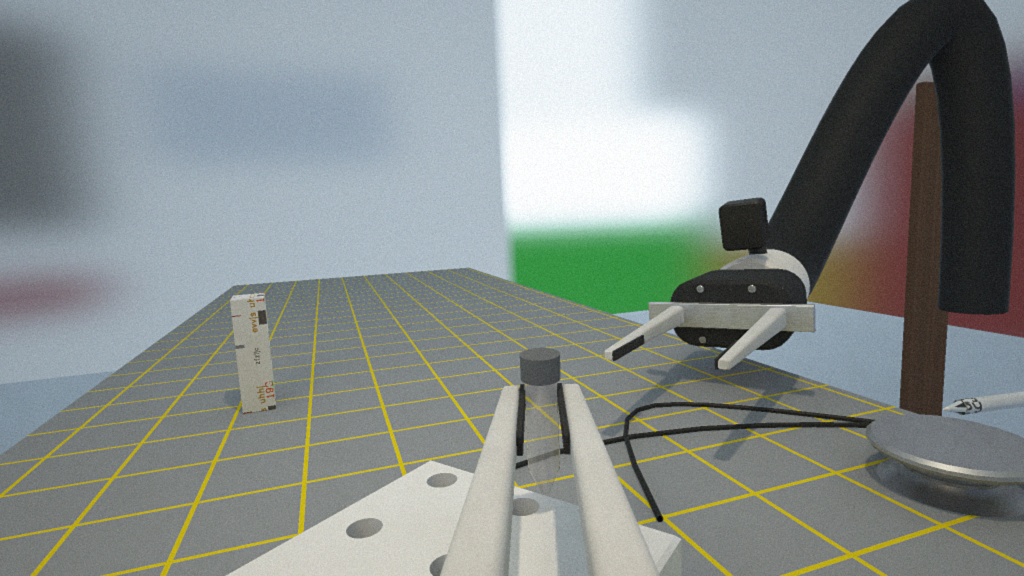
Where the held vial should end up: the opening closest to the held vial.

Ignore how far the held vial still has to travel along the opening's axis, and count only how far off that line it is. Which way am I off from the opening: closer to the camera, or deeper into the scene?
Deeper into the scene.
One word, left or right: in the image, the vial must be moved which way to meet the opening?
left
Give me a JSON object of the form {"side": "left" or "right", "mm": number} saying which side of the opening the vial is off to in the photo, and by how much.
{"side": "right", "mm": 7}
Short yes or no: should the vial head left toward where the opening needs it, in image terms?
Yes
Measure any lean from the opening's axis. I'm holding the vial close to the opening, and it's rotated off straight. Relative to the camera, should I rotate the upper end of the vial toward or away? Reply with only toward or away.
away
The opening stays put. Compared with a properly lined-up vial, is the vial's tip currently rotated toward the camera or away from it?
The tip is rotated 3.6° away from the camera.
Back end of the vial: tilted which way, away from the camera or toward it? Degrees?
Toward the camera, 3.6°
